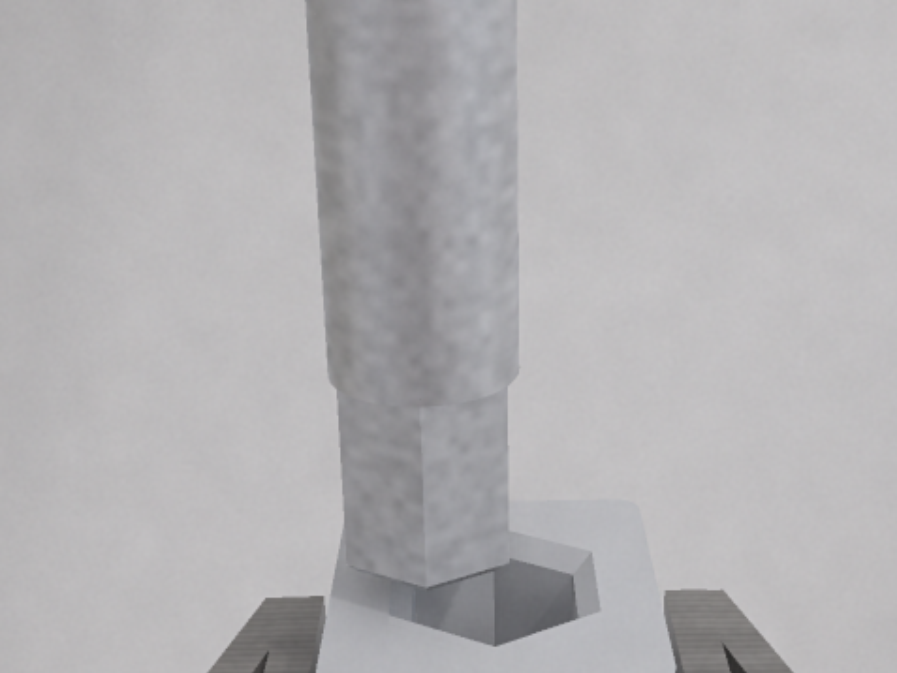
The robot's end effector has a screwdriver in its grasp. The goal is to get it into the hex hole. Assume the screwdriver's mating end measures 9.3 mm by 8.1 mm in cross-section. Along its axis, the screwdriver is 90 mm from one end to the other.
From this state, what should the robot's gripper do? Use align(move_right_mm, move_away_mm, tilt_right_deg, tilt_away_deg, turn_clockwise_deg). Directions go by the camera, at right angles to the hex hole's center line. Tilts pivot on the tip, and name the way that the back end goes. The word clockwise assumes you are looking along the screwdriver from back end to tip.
align(3.2, -0.1, 0, 0, 0)
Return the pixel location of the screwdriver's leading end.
(429, 551)
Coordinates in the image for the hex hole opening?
(493, 582)
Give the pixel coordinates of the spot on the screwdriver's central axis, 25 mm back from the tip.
(413, 58)
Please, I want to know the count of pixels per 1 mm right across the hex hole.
19.3
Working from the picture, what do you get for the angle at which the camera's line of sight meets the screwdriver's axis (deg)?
61°
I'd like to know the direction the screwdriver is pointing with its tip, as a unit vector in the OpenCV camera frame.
[0.02, 0.93, 0.37]
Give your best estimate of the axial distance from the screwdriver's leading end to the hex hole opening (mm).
1.9 mm
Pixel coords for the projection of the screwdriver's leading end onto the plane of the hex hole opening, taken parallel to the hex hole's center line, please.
(431, 582)
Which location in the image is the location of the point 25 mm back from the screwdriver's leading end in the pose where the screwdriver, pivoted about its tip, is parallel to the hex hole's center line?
(410, 58)
